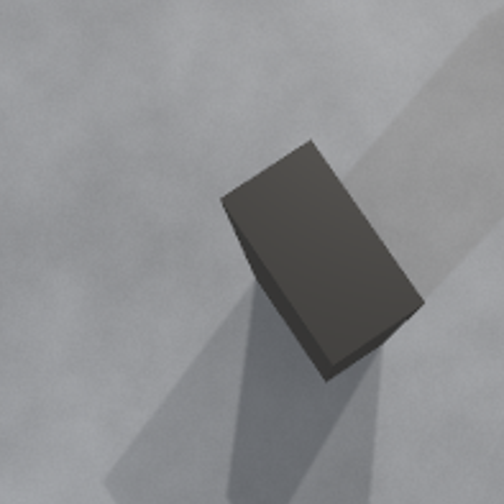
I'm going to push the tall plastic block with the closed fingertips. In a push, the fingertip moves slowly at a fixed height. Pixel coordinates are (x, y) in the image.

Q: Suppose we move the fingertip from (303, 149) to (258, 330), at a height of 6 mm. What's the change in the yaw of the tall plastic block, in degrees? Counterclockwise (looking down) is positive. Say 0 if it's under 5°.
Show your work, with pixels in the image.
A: In the image, it goes mostly down.
The center of mass is at (320, 287). Projected to the push's height, it's at (319, 308).
The push's line passes left of the center of mass.
Pushing down, left of the center of mass, turns it counterclockwise.
Answer: 34
